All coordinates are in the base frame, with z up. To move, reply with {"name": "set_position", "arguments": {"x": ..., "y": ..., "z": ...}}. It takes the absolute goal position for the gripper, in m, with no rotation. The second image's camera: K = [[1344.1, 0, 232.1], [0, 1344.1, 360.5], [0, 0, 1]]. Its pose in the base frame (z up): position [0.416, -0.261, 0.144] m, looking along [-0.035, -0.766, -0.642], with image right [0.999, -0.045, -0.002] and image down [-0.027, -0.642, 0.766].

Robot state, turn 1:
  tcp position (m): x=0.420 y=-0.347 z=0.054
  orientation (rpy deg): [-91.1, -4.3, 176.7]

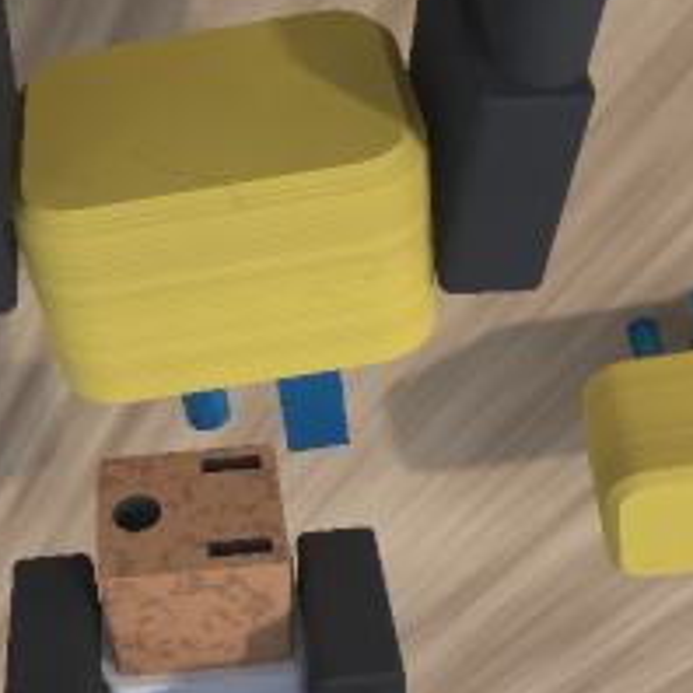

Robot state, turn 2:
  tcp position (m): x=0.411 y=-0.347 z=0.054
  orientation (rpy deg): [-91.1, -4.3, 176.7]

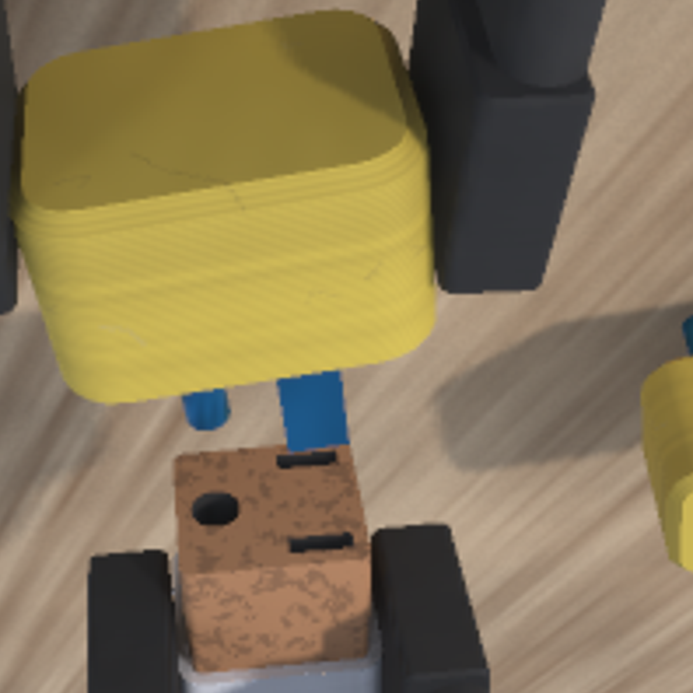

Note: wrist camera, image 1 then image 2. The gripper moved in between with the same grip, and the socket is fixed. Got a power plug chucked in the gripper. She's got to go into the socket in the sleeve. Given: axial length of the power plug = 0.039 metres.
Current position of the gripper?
x=0.411 y=-0.347 z=0.054

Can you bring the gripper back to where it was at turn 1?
{"name": "set_position", "arguments": {"x": 0.420, "y": -0.347, "z": 0.054}}
